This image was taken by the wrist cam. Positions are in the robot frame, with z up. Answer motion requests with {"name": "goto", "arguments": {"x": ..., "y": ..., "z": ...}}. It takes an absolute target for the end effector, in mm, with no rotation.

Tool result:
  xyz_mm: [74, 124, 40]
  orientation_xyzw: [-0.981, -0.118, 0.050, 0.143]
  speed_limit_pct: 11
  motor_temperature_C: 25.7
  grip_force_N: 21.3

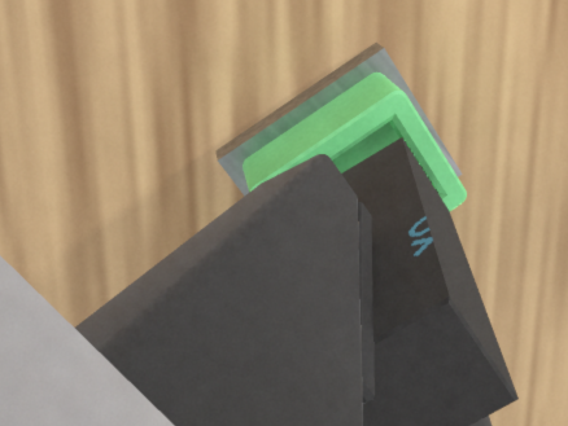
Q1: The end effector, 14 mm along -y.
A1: {"name": "goto", "arguments": {"x": 74, "y": 110, "z": 40}}
